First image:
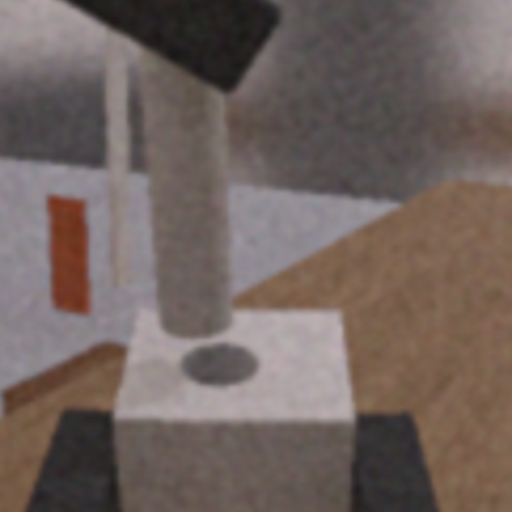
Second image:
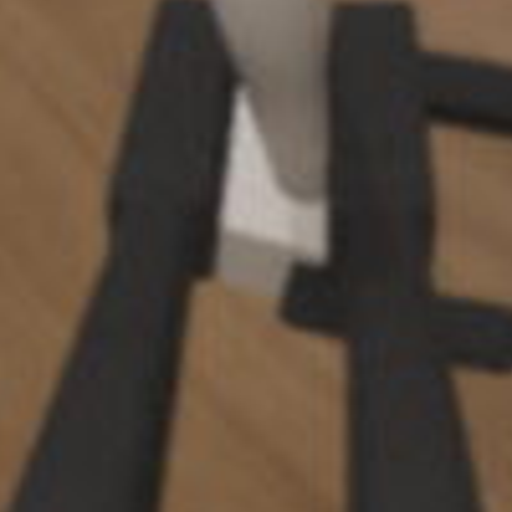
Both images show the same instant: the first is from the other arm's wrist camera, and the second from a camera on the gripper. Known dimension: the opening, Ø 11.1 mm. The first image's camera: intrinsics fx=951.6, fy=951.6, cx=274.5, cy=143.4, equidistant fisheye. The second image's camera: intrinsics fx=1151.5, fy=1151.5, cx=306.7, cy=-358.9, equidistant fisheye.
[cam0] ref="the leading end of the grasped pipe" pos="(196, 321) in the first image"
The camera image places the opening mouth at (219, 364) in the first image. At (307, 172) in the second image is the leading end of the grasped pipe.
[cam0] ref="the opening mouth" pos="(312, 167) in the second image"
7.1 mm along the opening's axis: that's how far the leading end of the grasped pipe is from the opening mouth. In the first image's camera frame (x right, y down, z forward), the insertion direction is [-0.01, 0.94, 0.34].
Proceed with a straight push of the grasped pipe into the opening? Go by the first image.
Not yet. Shift the grasped pipe 3 mm to the right. Then guide it straight in.
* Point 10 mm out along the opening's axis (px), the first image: (218, 301)
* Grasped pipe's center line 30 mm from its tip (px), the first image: (183, 107)
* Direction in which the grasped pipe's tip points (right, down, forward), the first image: [0.02, 0.95, 0.31]
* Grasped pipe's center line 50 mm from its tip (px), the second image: (278, 52)
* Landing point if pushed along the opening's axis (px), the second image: (309, 185)
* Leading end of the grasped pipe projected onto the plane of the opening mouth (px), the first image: (197, 364)
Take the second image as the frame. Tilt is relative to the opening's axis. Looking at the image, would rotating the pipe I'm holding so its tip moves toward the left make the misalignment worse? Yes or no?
No
